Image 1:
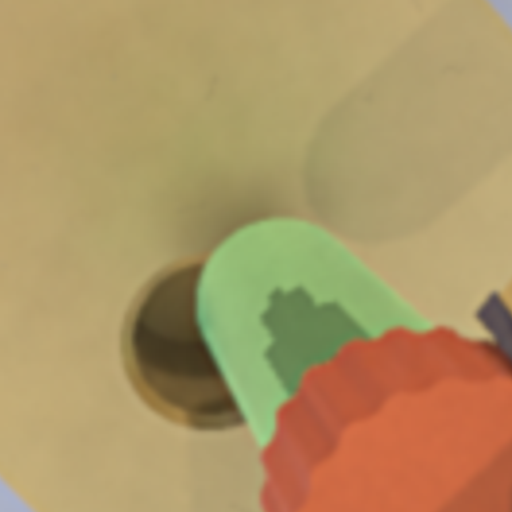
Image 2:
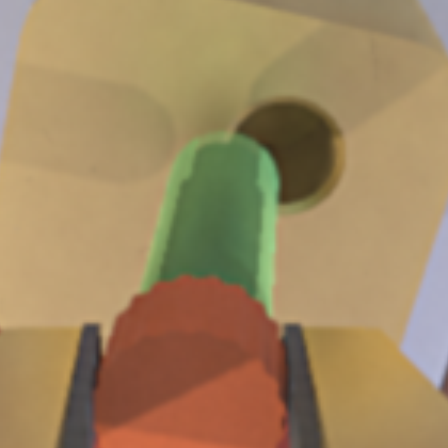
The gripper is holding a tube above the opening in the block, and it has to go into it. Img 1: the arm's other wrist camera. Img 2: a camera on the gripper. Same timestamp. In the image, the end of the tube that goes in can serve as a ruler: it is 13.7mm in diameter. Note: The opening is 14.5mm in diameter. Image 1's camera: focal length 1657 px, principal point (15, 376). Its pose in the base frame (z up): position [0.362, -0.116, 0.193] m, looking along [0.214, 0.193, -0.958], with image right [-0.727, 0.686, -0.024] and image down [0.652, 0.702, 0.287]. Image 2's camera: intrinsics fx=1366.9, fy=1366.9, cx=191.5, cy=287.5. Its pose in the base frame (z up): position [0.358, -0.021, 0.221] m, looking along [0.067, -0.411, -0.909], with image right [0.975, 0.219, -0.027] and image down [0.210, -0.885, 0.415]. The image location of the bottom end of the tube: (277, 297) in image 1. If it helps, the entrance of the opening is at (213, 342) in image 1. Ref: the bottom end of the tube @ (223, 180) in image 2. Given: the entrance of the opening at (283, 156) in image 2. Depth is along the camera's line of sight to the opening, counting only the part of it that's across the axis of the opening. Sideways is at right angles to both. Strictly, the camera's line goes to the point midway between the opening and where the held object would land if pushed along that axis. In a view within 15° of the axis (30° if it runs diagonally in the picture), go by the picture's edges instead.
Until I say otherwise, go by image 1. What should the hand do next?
Tilt the tube's rear end 2 deg left, pivoting on its tip. Move the tube 7 mm left and 4 mm to the far side. Then guide it straight in.

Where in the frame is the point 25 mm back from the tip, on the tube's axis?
(333, 371)

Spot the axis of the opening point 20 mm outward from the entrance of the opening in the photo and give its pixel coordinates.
(236, 410)

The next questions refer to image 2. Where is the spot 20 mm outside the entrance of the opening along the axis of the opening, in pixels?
(288, 211)

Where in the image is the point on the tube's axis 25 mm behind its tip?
(211, 259)

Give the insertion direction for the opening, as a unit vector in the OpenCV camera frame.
[0.03, -0.42, 0.91]

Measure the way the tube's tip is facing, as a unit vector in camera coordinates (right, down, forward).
[0.07, -0.42, 0.91]

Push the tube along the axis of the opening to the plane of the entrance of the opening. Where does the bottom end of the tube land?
(224, 156)

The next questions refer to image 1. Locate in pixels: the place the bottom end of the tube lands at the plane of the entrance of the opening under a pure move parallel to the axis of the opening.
(264, 272)
